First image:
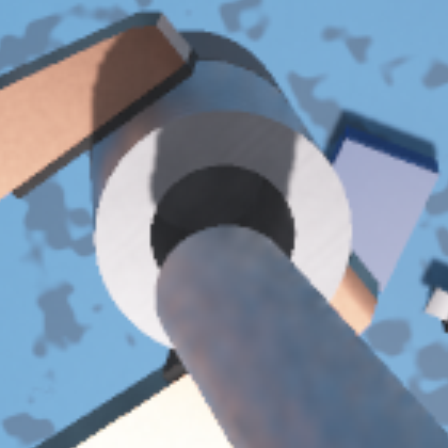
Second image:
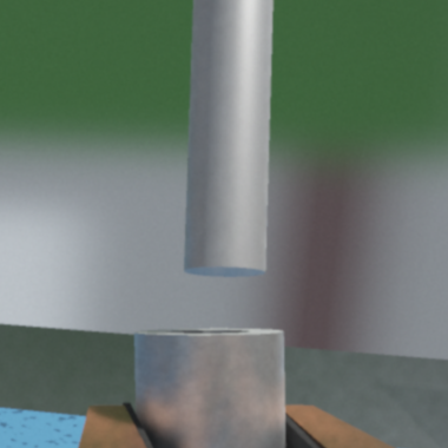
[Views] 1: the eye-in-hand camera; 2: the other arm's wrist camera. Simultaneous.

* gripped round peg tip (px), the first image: (225, 294)
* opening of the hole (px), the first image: (222, 235)
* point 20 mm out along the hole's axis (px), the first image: (241, 293)
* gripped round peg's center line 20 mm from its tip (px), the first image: (276, 364)
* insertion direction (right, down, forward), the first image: [0.09, -0.21, 0.97]
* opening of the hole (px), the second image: (207, 331)
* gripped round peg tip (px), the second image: (224, 271)
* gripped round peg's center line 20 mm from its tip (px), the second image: (228, 141)
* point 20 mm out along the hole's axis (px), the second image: (205, 200)
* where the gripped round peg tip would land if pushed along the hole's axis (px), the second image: (225, 331)
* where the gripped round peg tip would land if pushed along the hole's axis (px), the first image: (217, 268)
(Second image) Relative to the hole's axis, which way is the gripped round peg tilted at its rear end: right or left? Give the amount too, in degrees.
2.7° right
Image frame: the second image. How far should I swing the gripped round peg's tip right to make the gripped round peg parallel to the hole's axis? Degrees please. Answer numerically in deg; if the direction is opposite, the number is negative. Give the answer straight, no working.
+2.7
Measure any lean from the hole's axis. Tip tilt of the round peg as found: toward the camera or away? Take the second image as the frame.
As found, the tip is tilted 5.6° toward the camera.
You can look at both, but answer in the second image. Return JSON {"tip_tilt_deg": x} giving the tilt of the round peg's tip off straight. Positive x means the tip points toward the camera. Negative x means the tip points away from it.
{"tip_tilt_deg": 5.6}
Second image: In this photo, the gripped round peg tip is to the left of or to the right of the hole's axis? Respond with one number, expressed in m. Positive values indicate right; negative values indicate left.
+0.0026
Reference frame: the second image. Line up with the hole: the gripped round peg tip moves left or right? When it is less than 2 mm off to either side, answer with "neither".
left
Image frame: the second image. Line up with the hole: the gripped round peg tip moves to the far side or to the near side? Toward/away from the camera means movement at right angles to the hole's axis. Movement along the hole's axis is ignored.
far side
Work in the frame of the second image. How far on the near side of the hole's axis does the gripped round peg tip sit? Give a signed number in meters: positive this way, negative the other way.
+0.0015
